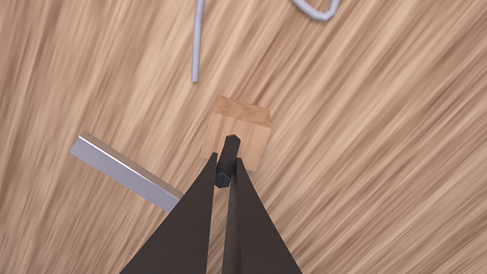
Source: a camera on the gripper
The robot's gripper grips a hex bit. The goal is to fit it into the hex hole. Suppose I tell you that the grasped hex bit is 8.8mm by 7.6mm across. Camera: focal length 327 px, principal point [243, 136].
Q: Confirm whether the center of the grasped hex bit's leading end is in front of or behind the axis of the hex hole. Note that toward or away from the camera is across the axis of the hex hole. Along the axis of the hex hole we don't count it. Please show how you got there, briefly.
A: Tip at [233, 141], hex hole at [232, 141]
Gap along the axis ≈ 8.4 mm
Pushed straight in, it lands at [234, 134]
Its miss has a component of 6.9 px toward the viewer
Scale that way ≈ 1.6 px/mm
Offset = 6.9 / 1.6 = 4.3 mm
Answer: In front
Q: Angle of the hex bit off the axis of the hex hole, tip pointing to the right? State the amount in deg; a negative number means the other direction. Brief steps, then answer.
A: Tip at [233, 141]
30 mm back along its center line: [223, 173]
If it were straight, that would be at [229, 173]
The difference has a component of 5.8 px to the left
At about 2.25 px/mm, that's 5.8 / 2.25 = 2.6 mm
Its back end leans asin(2.6 / 30) = 5° that way, so its tip points to the right
Answer: 5
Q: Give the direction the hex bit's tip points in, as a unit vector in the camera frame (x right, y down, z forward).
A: [0.12, -0.46, 0.88]
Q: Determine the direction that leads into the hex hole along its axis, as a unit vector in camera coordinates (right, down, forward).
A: [0.03, -0.46, 0.89]
